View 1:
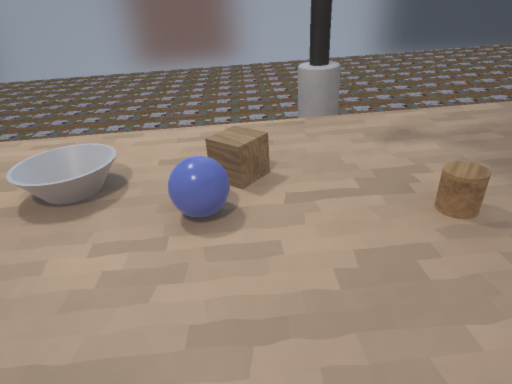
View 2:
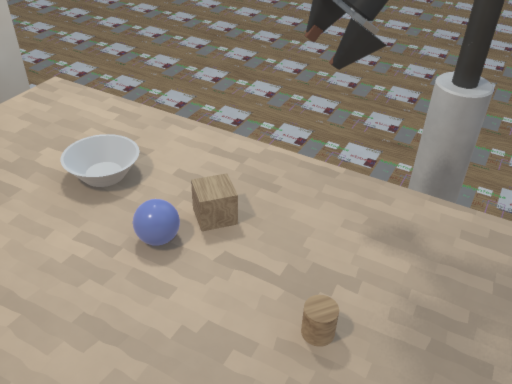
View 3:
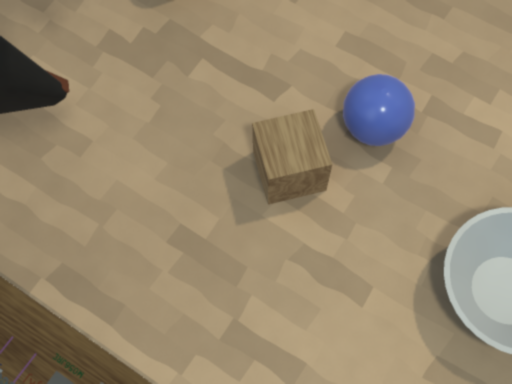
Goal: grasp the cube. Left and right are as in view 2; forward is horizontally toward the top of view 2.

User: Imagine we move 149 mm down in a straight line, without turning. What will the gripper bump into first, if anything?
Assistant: Nothing
